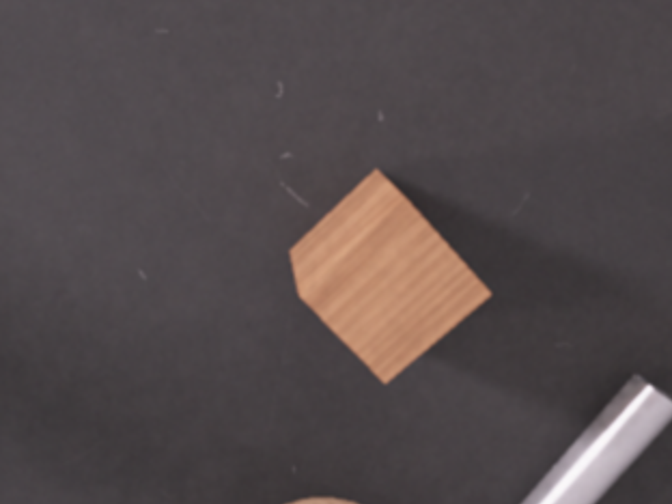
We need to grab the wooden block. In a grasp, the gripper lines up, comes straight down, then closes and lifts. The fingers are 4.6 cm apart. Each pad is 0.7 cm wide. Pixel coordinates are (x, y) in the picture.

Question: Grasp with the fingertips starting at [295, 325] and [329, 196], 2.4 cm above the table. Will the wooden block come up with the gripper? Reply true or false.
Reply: false
